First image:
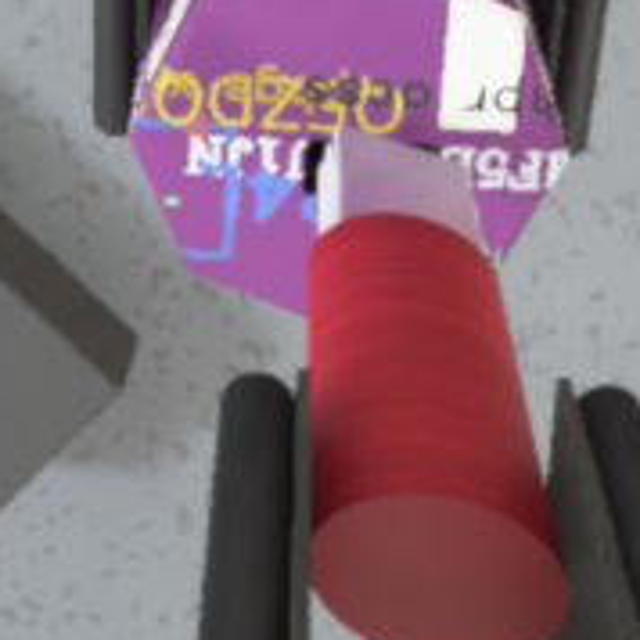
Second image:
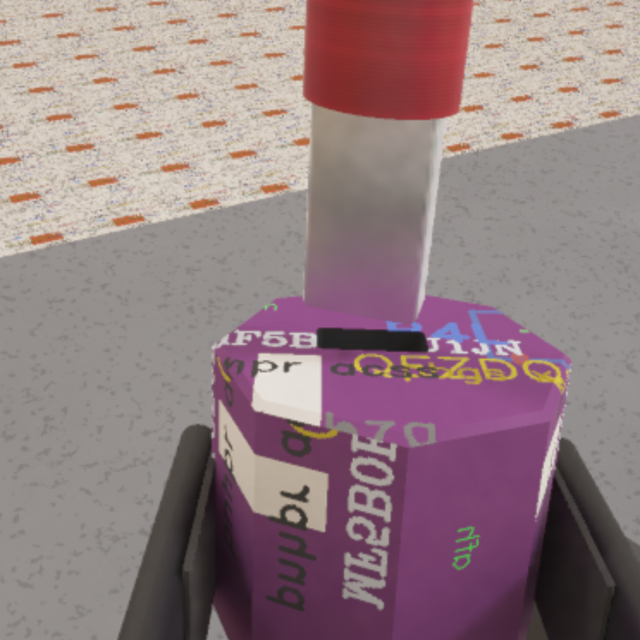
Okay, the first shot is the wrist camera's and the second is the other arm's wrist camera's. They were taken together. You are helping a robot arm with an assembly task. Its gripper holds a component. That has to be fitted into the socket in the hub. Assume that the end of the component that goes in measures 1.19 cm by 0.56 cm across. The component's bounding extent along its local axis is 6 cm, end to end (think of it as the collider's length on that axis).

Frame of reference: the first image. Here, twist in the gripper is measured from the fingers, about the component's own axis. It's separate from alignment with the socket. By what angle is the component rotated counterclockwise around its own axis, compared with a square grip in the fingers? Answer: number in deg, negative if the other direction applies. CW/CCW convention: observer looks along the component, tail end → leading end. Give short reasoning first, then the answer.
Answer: Across its leading end, its midline runs from (329, 152) to (454, 191)
Square in the fingers, that would run from (325, 169) to (458, 174)
So it's rolled about 16° clockwise
=> -16

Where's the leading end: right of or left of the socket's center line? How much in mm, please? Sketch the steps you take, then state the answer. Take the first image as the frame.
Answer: Leading end at (392, 171), socket at (372, 170)
Gap along the axis ≈ 5.5 mm
Pushed straight in, it lands at (389, 140)
Its miss has a component of 19.9 px right
Scale that way ≈ 11.37 px/mm
Offset = 19.9 / 11.37 = 1.8 mm
=> Right, 1.8 mm

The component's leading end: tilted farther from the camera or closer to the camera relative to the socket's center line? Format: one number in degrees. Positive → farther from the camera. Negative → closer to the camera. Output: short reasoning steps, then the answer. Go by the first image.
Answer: Leading end at (392, 171)
50 mm back along its center line: (427, 481)
If it were straight, that would be at (424, 581)
The difference has a component of 93.8 px closer to the camera
At about 12.91 px/mm, that's 93.8 / 12.91 = 7.3 mm
Its tail end leans asin(7.3 / 50) = 8° that way, so its leading end points farther from the camera
=> 8

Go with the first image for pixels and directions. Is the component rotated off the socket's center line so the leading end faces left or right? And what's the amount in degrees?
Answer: Left, 1°

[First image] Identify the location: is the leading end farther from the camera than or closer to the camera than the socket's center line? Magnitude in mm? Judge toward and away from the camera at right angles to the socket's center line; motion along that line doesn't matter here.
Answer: Closer, 2.9 mm

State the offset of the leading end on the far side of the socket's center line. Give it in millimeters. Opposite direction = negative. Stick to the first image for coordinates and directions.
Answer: -2.9

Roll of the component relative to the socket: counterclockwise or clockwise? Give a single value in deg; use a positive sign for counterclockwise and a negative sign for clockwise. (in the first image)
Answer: -16

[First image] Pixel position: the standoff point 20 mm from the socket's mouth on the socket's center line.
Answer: (379, 297)

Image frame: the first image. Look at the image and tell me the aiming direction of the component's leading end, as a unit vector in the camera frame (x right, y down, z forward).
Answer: [0.00, -0.33, 0.95]

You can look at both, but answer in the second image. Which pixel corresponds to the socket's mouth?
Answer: (371, 339)

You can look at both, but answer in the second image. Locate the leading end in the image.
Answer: (363, 303)

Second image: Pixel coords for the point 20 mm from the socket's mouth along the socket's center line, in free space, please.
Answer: (383, 159)

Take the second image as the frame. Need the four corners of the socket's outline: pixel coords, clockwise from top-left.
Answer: (316, 327), (424, 331), (430, 352), (316, 348)

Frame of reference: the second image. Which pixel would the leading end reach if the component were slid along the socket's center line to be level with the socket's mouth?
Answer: (360, 351)

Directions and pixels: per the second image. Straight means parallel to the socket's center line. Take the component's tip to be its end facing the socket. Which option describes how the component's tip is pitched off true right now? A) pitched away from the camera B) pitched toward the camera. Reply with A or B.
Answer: A
